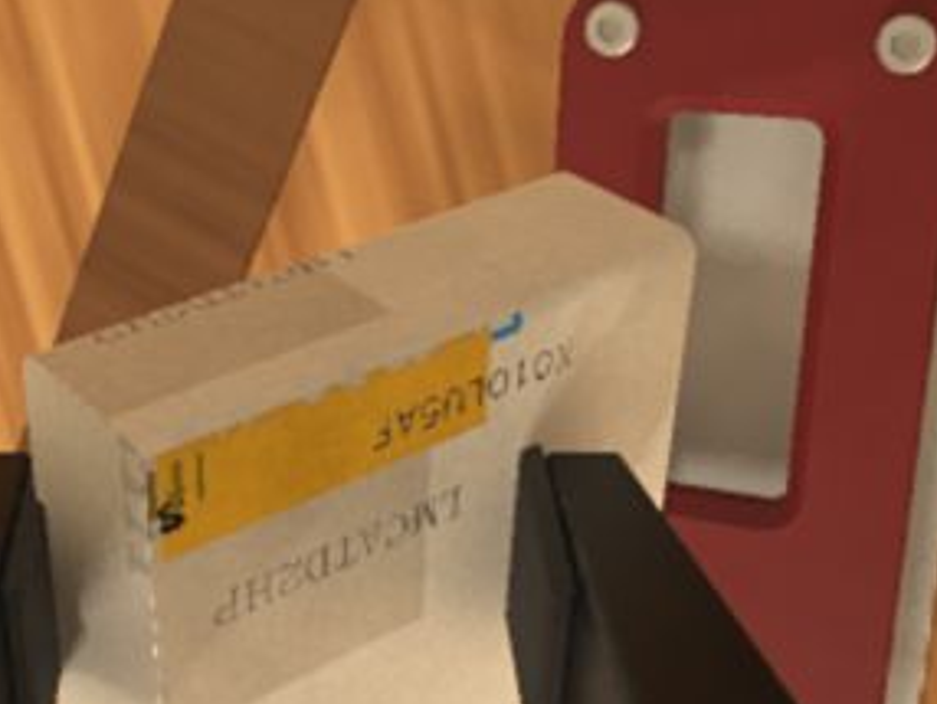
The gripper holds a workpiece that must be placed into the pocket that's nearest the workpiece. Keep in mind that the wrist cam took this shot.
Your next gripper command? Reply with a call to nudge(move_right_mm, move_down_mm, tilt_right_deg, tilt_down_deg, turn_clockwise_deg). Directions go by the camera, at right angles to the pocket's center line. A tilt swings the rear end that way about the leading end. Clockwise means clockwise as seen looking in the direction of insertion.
nudge(1.6, 1.4, 29, -8, -8)
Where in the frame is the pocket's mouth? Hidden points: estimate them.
(721, 318)
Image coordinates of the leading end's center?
(598, 423)
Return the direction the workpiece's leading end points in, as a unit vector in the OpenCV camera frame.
[0.81, -0.32, 0.49]
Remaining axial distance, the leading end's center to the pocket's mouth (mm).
41.3 mm
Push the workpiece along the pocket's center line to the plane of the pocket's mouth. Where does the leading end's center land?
(707, 303)
